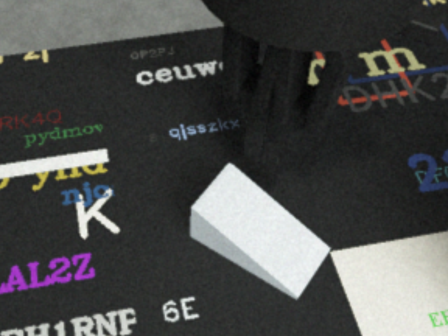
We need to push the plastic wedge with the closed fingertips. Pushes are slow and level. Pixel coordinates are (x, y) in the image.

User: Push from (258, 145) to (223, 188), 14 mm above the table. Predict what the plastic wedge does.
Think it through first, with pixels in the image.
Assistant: In the image, it goes mostly down.
The center of mass is at (247, 226). Projected to the push's height, it's at (248, 221).
The push's line passes left of the center of mass.
Pushing down, left of the center of mass, turns it counterclockwise.
Answer: It slides, and turns counterclockwise by about 20° (seen from above).
